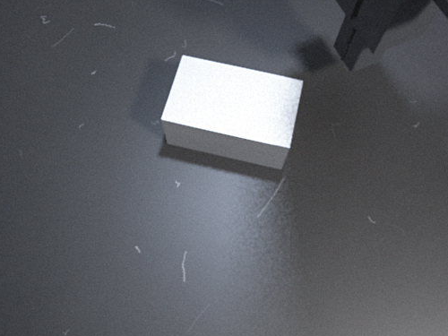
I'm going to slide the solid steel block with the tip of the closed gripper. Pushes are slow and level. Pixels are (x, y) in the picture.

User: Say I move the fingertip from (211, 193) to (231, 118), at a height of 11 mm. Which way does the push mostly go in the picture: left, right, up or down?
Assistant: up

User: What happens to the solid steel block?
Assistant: It slides along with almost no turn.
